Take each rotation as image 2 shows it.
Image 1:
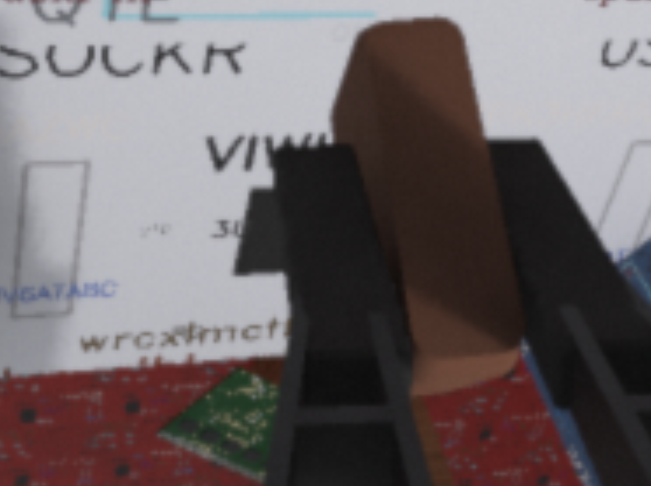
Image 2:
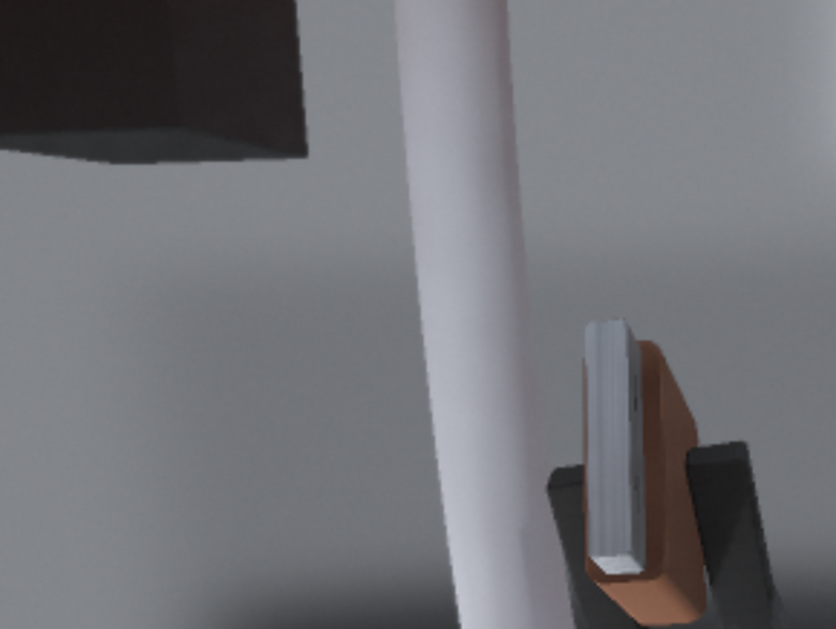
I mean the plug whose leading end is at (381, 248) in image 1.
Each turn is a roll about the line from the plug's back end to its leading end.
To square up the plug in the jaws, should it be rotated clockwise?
No
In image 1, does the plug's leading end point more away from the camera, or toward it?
Away
